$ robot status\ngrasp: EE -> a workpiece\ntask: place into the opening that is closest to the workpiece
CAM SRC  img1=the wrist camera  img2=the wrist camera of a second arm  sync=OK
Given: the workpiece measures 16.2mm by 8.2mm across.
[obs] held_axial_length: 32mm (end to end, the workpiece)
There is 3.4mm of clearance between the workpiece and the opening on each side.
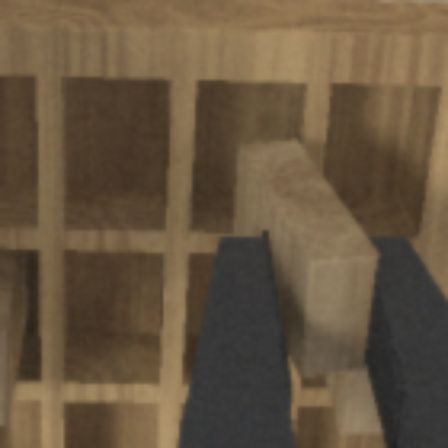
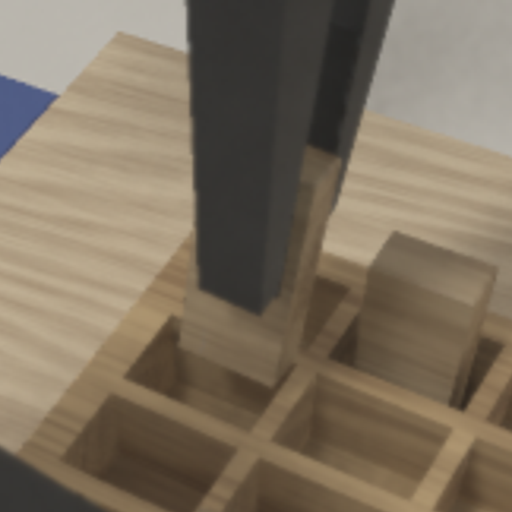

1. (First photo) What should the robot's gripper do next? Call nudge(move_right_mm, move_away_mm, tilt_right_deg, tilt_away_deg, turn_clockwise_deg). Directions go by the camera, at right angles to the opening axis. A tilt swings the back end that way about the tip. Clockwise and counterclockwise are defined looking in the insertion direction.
nudge(-1.4, -4.1, -10, -6, 1)
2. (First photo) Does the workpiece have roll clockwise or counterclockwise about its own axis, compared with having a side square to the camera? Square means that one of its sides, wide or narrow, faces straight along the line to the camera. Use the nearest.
clockwise
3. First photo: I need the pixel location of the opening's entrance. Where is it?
x=246, y=159
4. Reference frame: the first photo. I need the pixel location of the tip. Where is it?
x=263, y=193
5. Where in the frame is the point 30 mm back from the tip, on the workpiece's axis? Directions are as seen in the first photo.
x=332, y=307
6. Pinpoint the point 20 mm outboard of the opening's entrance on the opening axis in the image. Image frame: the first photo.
x=258, y=221
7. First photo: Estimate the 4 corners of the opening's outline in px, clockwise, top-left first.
x=196, y=80, x=307, y=82, x=292, y=234, x=189, y=232
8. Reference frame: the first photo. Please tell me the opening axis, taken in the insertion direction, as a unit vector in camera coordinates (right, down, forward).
[0.00, -0.48, 0.88]
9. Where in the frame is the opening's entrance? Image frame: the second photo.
x=209, y=371
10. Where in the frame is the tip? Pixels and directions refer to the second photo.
x=237, y=354
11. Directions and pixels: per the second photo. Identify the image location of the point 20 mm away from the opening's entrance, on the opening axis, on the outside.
x=206, y=271
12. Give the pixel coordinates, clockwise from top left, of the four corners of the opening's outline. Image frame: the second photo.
x=171, y=314, x=297, y=365, x=250, y=432, x=122, y=377
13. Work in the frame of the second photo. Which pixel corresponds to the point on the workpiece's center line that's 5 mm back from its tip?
x=241, y=327
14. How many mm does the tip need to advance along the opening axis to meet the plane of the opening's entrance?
3.2 mm
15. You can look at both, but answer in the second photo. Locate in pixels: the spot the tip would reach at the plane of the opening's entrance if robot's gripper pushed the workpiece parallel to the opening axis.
x=237, y=369
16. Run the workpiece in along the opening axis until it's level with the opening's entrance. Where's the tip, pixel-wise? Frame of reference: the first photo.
x=261, y=184
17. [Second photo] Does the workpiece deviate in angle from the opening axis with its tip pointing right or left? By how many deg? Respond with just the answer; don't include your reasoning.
left, 8°
